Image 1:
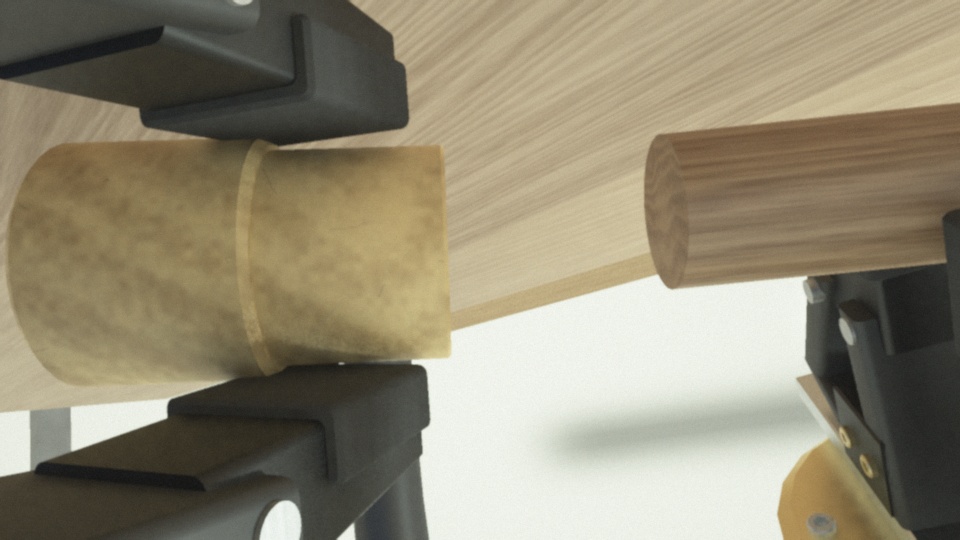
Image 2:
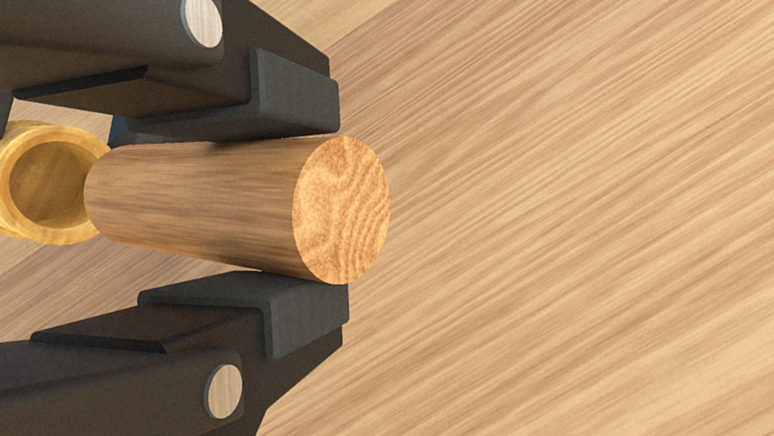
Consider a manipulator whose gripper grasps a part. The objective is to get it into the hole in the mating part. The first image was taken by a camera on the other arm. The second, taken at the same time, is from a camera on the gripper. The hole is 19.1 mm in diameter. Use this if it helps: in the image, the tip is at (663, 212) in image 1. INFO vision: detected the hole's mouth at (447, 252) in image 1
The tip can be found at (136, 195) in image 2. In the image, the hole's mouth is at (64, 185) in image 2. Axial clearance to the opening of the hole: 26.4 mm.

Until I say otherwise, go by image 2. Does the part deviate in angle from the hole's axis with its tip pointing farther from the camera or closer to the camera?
Closer
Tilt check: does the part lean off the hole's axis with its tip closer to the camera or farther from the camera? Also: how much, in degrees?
Closer, 4 degrees
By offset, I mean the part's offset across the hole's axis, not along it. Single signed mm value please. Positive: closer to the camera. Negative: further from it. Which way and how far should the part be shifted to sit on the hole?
4.0
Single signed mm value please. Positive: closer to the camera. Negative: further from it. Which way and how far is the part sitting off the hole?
-4.0
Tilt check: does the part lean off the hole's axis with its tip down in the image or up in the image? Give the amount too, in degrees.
Down, 3 degrees
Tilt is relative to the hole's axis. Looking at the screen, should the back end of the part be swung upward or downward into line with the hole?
downward
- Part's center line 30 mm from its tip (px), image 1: (914, 187)
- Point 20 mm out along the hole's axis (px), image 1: (610, 246)
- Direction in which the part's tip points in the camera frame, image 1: [-0.99, 0.10, 0.03]
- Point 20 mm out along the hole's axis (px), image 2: (100, 192)
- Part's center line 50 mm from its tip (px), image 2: (334, 210)
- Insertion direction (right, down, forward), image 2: [-0.74, -0.11, 0.66]
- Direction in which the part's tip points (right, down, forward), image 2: [-0.80, -0.07, 0.60]
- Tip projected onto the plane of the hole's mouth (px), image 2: (84, 186)
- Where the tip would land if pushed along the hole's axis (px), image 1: (446, 220)
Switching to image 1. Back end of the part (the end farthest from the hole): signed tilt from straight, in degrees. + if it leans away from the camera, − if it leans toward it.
-4°
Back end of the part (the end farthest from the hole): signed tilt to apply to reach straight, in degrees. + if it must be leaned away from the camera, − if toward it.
4°
